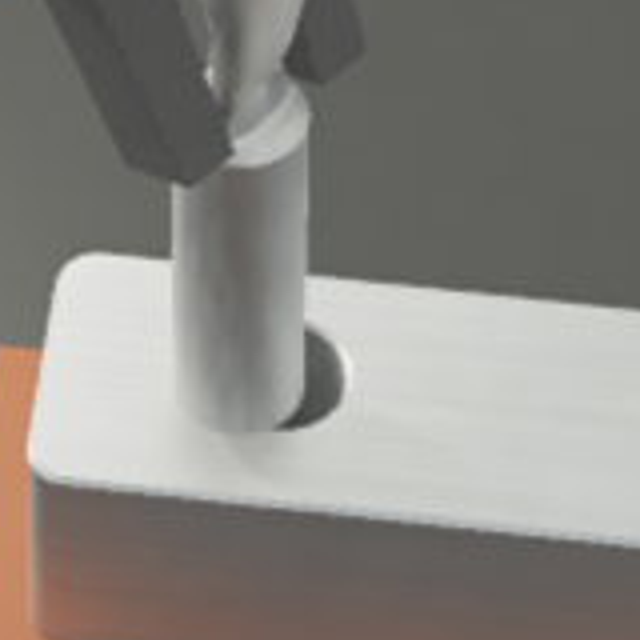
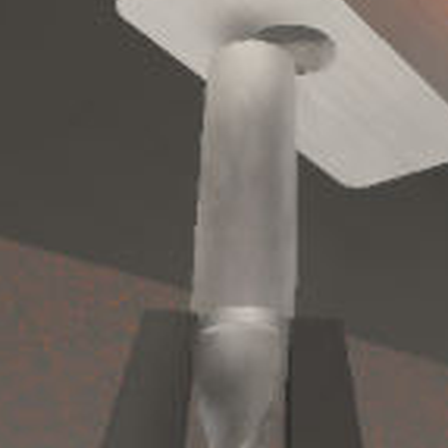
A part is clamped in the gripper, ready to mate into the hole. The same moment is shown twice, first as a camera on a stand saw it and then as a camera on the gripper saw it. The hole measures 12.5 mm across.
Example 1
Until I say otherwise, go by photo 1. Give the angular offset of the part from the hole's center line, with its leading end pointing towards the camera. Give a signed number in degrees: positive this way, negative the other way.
2.5
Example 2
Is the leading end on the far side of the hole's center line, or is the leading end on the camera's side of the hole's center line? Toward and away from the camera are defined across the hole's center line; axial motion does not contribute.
camera's side
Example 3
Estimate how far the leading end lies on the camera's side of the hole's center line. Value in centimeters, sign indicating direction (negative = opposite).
0.38
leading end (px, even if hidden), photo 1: (238, 392)
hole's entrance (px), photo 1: (280, 373)
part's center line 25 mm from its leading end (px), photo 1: (239, 215)
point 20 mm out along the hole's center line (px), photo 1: (284, 240)
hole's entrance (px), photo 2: (291, 53)
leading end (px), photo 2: (252, 61)
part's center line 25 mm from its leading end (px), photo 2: (246, 223)
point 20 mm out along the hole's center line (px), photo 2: (286, 180)
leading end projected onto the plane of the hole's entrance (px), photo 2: (252, 50)
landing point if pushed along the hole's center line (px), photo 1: (237, 404)
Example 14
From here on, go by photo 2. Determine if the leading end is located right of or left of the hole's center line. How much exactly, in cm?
0.54 cm left
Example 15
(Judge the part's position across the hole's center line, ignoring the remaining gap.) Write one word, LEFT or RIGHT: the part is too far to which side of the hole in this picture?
LEFT
